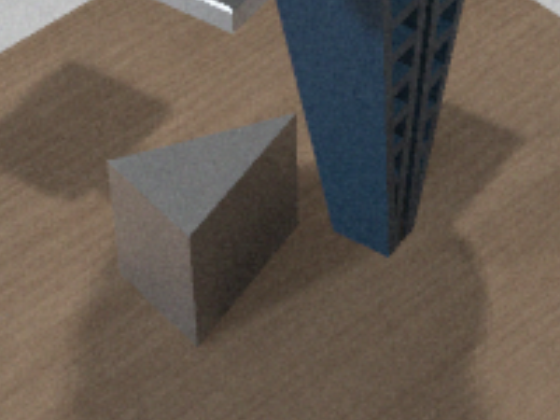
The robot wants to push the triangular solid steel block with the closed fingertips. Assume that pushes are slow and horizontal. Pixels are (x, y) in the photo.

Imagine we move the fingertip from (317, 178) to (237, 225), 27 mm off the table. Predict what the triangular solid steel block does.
It slides along with almost no turn.
